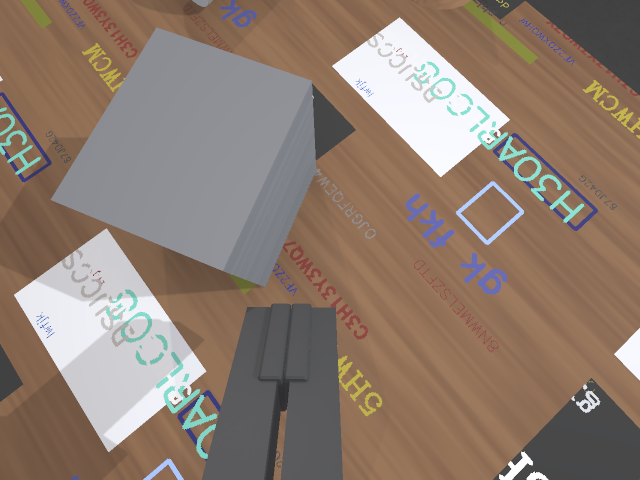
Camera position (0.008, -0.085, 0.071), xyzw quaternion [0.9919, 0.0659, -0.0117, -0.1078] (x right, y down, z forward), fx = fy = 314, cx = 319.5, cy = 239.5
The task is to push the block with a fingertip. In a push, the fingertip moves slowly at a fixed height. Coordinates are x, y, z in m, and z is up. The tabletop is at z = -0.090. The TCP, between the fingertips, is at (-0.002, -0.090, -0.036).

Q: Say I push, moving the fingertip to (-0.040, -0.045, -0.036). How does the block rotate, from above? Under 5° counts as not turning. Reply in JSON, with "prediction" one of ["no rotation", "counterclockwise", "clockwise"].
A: {"prediction": "clockwise"}
